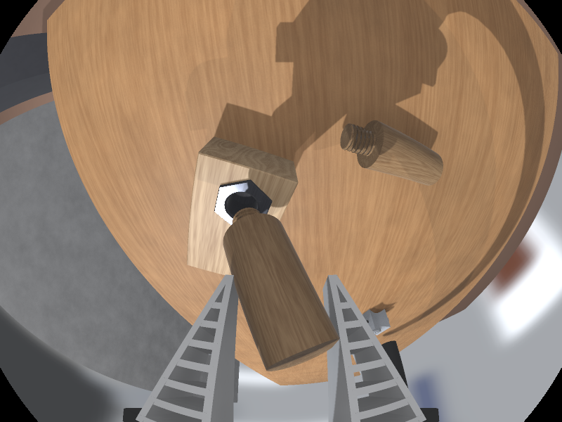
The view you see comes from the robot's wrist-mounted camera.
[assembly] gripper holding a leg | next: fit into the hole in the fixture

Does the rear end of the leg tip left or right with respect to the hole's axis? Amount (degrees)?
right, 18°

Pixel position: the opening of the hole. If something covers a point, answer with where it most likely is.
(241, 207)

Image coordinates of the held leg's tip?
(246, 219)

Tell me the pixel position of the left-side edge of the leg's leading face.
(233, 219)

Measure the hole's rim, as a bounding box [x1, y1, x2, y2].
[226, 193, 257, 219]

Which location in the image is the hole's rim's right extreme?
(257, 210)

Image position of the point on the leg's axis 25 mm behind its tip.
(260, 254)

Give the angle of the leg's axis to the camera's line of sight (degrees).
39°

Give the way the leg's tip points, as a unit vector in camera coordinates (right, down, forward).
[-0.35, -0.56, 0.75]

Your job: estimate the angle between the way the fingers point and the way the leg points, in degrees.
21°

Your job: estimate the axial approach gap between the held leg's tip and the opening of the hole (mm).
7 mm

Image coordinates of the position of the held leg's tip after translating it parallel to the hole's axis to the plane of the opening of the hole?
(248, 211)

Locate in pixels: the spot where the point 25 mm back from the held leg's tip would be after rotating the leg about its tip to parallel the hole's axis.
(241, 256)
